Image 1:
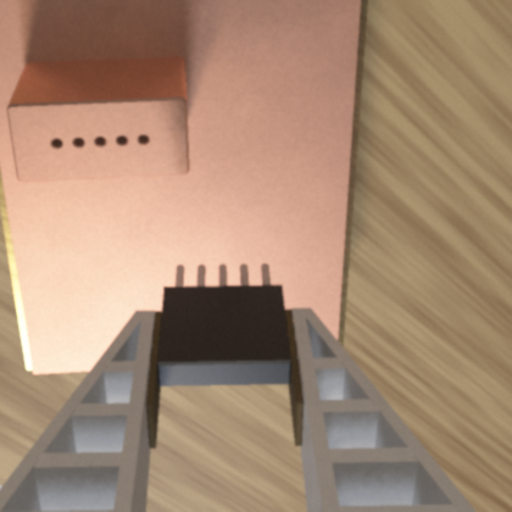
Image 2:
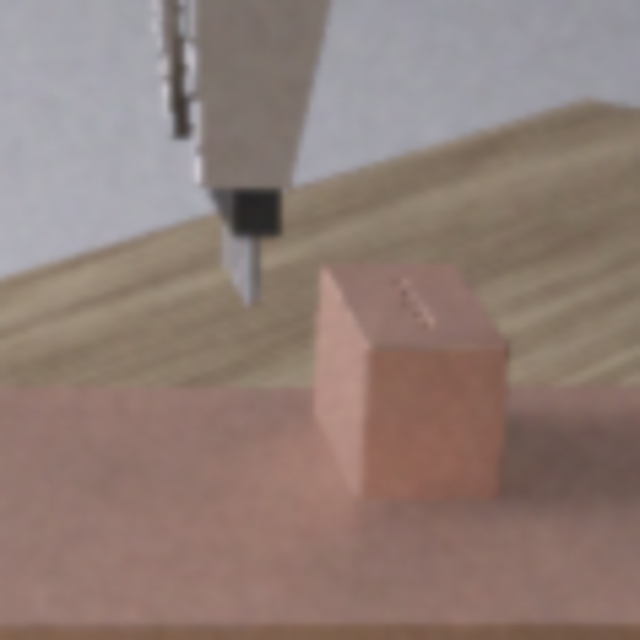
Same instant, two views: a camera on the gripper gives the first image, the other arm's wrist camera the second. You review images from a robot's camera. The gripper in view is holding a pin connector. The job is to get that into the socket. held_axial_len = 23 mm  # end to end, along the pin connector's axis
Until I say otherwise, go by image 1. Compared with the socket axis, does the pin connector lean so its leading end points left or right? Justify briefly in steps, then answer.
Leading end at (222, 267)
20 mm back along its center line: (224, 360)
If it were straight, that would be at (232, 359)
The difference has a component of 7.7 px left
At about 7.04 px/mm, that's 7.7 / 7.04 = 1.1 mm
Its rear end leans asin(1.1 / 20) = 3° that way, so its leading end points right
Final answer: Right

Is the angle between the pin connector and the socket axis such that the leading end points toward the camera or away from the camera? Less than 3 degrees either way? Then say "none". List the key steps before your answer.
If it were straight, the pin connector would be seen about 39° from end-on
It's seen about 40° from end-on
Its rear end leans 40 - 39 = 1° away from the camera, so its leading end points toward the camera
Final answer: none

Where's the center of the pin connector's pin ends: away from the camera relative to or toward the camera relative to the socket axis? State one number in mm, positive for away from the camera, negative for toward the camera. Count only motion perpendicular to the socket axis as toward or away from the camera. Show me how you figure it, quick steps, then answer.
Image 1: leading end at (222, 267), socket at (100, 141)
Image 2: leading end at (241, 285), socket at (411, 301)
Let g be the gap along the axis, d the offset away from image 1's camera, and s the offset to the right in image 1
s ≈ 20.2 mm
In image 1 it looks 17.5 mm out along the axis: 0.5 g + 0.85 d - 0.14 s = 17.5
In image 2 it looks 0.7 mm out along the axis: 0.96 g - 0.04 d - 0.29 s = 0.7
Solving: g = 7.6 mm, d = 19.4 mm
Final answer: 19.4
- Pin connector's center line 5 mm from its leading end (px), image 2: (242, 235)
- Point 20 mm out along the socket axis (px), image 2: (422, 114)
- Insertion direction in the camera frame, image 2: [0.00, 0.95, 0.31]
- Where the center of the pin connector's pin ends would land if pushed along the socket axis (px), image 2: (238, 360)
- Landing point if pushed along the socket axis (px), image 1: (219, 238)

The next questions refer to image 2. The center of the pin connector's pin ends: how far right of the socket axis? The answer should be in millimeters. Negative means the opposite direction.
-16.8

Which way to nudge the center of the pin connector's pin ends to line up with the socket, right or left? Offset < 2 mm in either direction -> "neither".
Right
